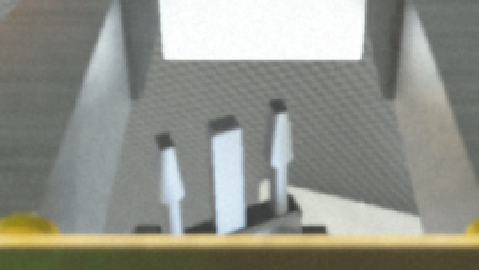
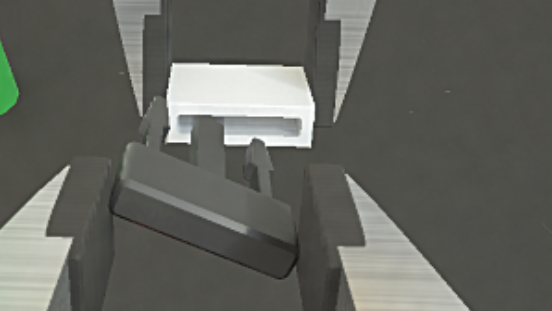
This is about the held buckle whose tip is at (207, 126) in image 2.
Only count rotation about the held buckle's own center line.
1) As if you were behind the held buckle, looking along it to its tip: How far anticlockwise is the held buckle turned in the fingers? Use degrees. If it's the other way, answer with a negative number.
-23
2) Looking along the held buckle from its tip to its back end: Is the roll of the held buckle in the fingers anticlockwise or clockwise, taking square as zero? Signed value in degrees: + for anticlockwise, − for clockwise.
23
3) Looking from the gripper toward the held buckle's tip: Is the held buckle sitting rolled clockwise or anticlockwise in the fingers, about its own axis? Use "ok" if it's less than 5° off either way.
Clockwise
